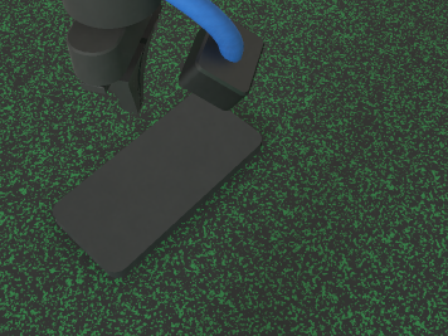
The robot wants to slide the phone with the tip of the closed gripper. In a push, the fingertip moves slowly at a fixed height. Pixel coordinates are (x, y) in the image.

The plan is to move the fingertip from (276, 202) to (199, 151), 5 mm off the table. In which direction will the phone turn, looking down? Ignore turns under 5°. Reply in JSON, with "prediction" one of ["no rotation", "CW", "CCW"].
{"prediction": "CCW"}
